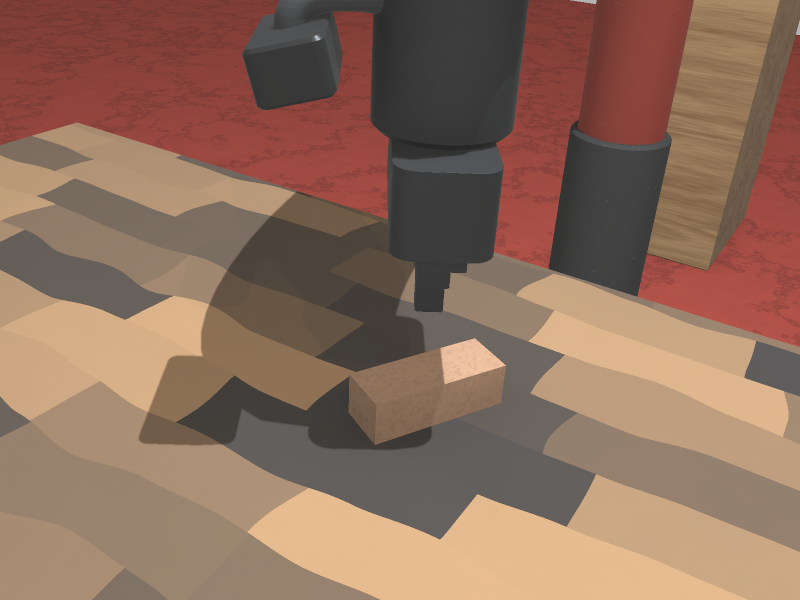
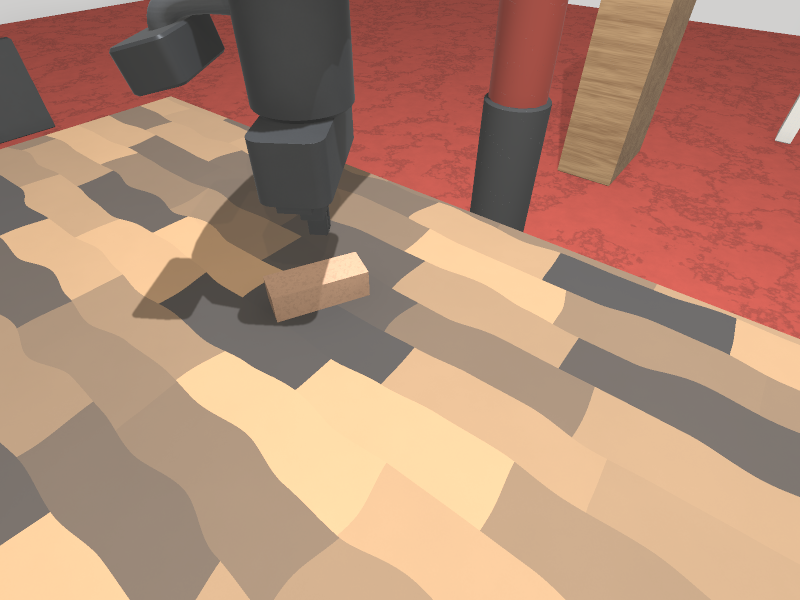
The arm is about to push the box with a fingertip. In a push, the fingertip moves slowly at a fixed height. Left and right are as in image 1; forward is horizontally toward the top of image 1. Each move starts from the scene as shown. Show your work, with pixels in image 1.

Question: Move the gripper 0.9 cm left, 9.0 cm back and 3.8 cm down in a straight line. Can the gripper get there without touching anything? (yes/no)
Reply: Path of the gripper's tip: (428, 306) to (406, 488)
Height above the table: 4.2 cm to 0.4 cm
After 4.9 cm, a finger hits the box at (426, 390).
Answer: no

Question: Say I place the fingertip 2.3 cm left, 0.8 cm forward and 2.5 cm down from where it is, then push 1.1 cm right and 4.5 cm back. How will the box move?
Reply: Center of mass: (427, 388)
Path: (379, 337) to (400, 389)
Looking along the push, its line passes 1.5 cm right of the center of mass.
Pushing on the right turns it counterclockwise.
Answer: It slides, and turns counterclockwise by about 35° (seen from above).

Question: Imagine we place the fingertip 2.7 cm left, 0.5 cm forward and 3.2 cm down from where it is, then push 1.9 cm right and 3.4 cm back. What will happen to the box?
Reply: Center of mass: (427, 388)
Path: (372, 352) to (409, 391)
Looking along the push, its line passes 0.8 cm right of the center of mass.
Pushing on the right turns it counterclockwise.
Answer: It slides, and turns counterclockwise by about 20° (seen from above).
